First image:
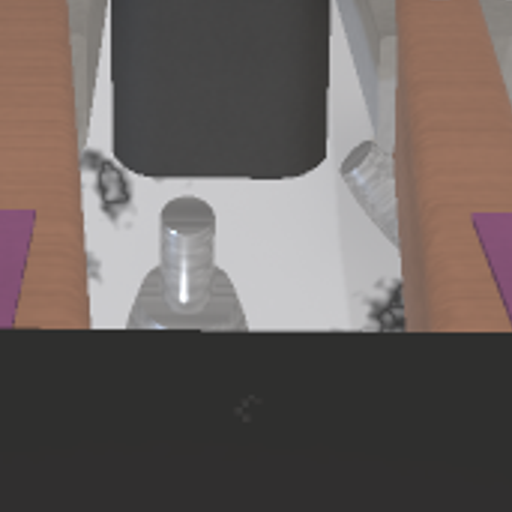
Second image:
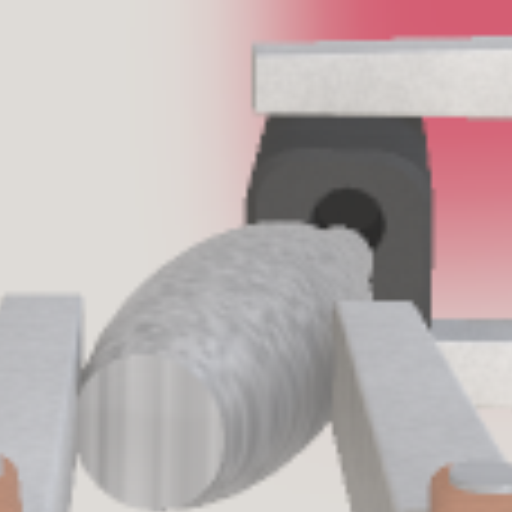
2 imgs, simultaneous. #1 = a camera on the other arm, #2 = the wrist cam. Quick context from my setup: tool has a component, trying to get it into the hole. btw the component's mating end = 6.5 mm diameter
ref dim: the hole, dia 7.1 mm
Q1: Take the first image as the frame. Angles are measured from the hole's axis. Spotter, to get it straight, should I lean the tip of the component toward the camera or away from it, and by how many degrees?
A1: Away from the camera, 13°
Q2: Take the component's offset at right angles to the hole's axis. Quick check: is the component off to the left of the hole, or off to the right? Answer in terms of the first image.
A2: It's off to the right.
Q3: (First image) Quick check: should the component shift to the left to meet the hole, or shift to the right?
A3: It should shift to the left.
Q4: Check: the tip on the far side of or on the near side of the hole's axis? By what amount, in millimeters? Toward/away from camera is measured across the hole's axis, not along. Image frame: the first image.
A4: 0.5 mm to the far side
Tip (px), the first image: (187, 215)
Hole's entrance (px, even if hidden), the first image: (176, 144)
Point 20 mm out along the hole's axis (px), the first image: (176, 295)
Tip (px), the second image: (340, 259)
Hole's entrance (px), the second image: (347, 225)
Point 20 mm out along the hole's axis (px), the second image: (344, 272)
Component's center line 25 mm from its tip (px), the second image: (270, 322)
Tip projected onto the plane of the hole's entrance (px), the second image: (342, 237)
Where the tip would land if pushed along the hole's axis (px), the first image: (187, 142)
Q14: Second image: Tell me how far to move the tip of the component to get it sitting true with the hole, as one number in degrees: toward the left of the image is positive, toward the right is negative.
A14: 13°
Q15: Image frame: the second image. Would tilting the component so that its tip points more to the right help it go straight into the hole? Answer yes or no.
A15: no
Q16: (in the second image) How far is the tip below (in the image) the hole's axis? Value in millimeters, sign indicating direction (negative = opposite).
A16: 1.3
